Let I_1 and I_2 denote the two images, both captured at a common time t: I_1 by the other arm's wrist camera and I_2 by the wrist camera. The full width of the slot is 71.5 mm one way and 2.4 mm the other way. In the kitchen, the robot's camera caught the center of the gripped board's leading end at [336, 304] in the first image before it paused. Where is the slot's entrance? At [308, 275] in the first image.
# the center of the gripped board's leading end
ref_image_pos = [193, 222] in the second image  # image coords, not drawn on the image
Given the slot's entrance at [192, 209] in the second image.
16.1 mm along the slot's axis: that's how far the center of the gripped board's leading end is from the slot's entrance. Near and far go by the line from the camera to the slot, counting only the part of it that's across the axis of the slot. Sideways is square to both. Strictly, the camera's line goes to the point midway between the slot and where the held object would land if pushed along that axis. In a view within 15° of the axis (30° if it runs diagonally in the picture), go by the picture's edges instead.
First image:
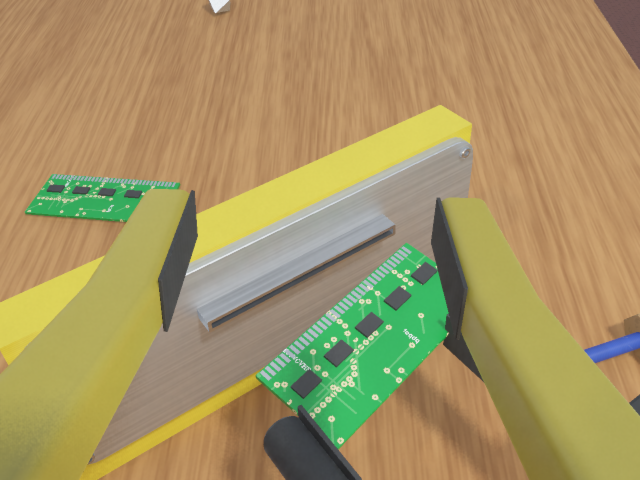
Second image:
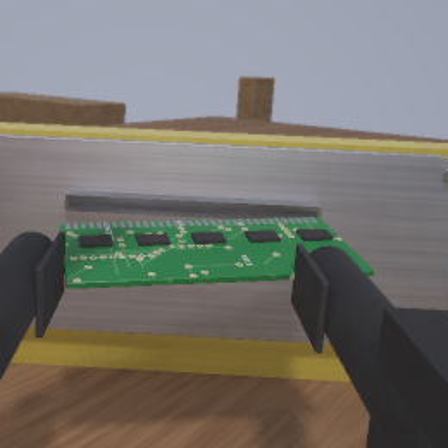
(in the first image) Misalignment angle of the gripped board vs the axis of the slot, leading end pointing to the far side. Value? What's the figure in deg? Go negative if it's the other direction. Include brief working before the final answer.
If it were straight, the gripped board would be seen about 56° from end-on
It's seen about 71° from end-on
Its rear end leans 71 - 56 = 15° to the far side, so its leading end points to the near side
Answer: -15
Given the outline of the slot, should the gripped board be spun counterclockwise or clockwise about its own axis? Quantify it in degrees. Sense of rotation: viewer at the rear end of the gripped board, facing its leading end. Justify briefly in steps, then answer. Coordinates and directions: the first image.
Across its leading end, its midline runs from [258, 373] to [403, 246]
Matched to the slot, that would run from [258, 373] to [403, 246]
So it's rolled about 0°
Answer: 0°
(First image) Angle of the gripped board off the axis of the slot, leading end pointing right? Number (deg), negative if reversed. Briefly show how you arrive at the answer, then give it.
Leading end at [336, 304]
30 mm back along its center line: [412, 363]
If it were straight, that would be at [398, 366]
The difference has a component of 12.2 px right
At about 3.45 px/mm, that's 12.2 / 3.45 = 3.5 mm
Its rear end leans asin(3.5 / 30) = 7° that way, so its leading end points left
Answer: -7
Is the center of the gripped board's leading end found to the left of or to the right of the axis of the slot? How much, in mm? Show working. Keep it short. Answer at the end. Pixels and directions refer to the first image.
Leading end at [336, 304], slot at [308, 275]
Gap along the axis ≈ 16.1 mm
Pushed straight in, it lands at [307, 275]
Its miss has a component of 0.2 px left
Scale that way ≈ 3.06 px/mm
Offset = 0.2 / 3.06 = 0.1 mm
Answer: left, 0.1 mm
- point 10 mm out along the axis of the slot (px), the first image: [325, 293]
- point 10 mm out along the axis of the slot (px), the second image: [193, 217]
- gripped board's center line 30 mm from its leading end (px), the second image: [225, 276]
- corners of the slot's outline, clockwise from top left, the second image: [71, 199], [314, 211], [314, 219], [71, 207]
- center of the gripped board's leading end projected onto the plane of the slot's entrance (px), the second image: [191, 209]
